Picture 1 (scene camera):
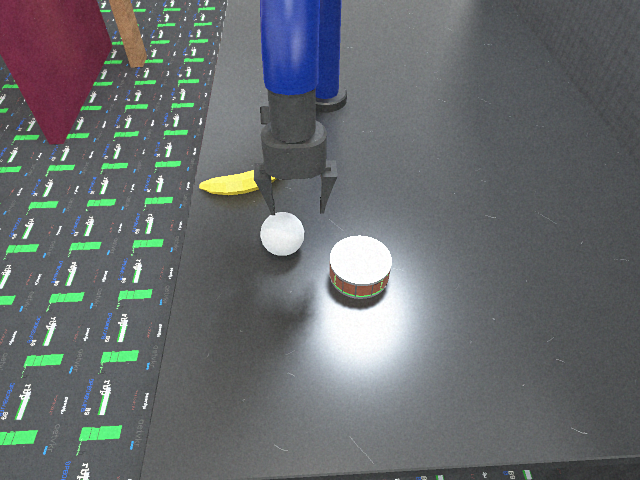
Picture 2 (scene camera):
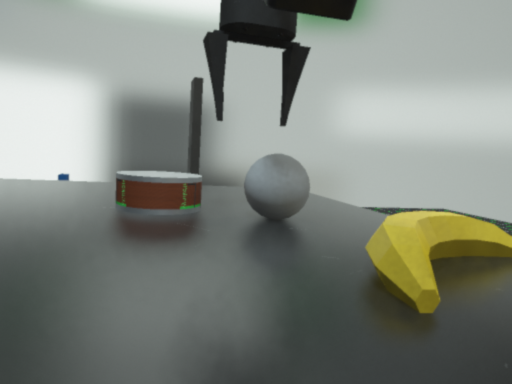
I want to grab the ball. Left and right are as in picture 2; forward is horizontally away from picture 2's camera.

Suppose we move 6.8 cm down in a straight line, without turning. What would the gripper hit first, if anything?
The ball
